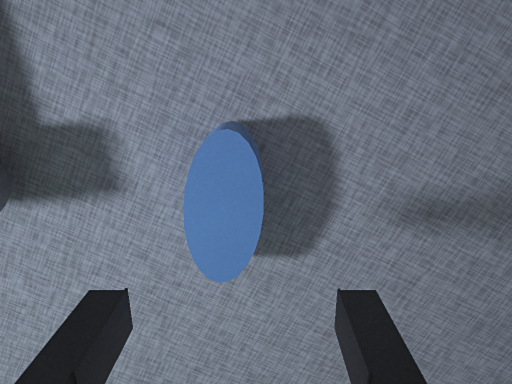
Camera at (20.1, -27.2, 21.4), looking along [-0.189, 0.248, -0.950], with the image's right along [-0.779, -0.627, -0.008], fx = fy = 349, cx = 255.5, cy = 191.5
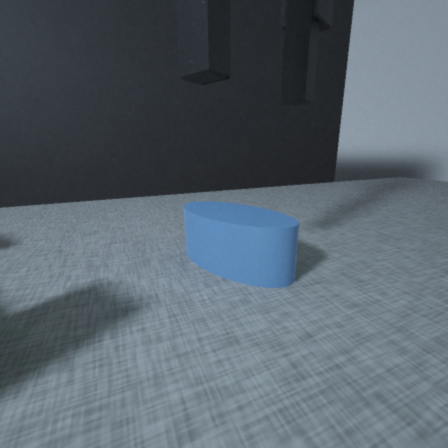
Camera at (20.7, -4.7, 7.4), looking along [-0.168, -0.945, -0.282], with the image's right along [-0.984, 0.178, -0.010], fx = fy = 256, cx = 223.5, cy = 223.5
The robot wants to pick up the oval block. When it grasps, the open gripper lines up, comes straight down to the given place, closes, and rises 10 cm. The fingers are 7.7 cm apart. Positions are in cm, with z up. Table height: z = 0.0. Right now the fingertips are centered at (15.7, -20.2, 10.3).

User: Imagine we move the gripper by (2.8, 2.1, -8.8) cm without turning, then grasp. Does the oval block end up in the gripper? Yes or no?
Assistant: No

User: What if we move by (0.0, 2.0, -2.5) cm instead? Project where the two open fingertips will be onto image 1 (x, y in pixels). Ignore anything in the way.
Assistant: (126, 302) and (294, 302)

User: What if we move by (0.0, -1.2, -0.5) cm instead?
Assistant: (152, 279) and (354, 279)

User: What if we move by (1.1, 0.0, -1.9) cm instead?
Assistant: (124, 265) and (306, 265)

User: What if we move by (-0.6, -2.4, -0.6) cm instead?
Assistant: (184, 265) and (387, 265)
